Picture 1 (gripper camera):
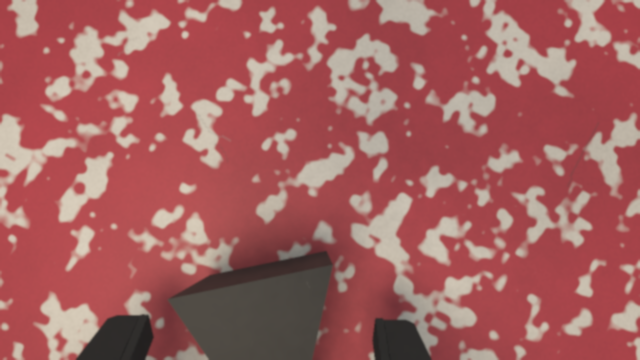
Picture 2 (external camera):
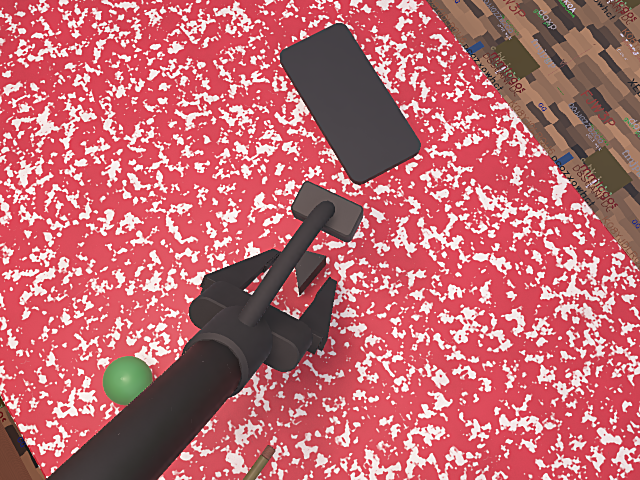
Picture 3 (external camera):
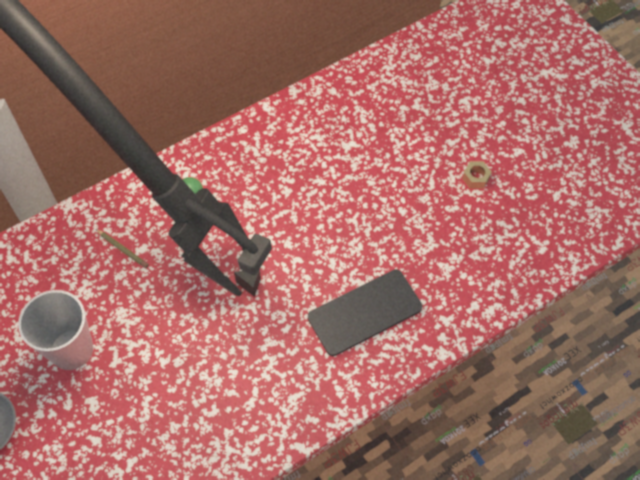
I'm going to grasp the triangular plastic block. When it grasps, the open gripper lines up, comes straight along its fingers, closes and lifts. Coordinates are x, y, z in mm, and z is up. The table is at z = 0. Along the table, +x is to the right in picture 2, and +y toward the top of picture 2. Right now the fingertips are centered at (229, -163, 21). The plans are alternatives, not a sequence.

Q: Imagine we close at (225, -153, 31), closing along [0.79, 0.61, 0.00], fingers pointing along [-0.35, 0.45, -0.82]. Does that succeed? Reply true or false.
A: false

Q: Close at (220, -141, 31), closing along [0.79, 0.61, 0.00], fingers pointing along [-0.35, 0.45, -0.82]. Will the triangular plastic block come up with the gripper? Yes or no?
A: No

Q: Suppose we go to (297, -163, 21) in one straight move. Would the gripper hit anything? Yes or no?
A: Yes

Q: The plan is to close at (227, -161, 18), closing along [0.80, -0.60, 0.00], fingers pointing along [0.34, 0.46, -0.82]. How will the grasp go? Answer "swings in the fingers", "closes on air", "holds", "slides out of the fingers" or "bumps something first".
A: holds

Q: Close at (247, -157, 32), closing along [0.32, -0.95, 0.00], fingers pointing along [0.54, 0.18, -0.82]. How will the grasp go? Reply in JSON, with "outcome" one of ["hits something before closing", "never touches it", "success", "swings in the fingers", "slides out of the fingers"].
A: {"outcome": "slides out of the fingers"}

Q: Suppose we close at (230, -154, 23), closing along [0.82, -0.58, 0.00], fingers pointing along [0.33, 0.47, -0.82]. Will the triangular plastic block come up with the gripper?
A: Yes

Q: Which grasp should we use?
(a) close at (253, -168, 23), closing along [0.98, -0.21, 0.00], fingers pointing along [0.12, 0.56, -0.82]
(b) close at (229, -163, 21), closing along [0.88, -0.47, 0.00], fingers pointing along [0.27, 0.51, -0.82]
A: (b)

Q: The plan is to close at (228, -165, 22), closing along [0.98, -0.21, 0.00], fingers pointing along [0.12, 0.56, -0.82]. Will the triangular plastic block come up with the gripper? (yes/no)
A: yes

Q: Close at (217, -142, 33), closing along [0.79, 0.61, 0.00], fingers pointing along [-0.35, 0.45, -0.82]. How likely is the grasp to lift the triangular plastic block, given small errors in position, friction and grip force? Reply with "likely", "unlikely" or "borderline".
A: unlikely

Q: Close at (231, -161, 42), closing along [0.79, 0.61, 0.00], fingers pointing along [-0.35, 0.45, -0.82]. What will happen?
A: The fingers miss it, and close on air.

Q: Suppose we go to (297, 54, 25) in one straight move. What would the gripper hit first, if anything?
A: Nothing

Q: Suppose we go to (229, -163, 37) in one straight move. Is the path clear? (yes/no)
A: yes

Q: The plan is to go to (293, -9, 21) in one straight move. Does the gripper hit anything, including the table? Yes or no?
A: No

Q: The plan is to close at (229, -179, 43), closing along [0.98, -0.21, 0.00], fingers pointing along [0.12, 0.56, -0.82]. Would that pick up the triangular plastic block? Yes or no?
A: No
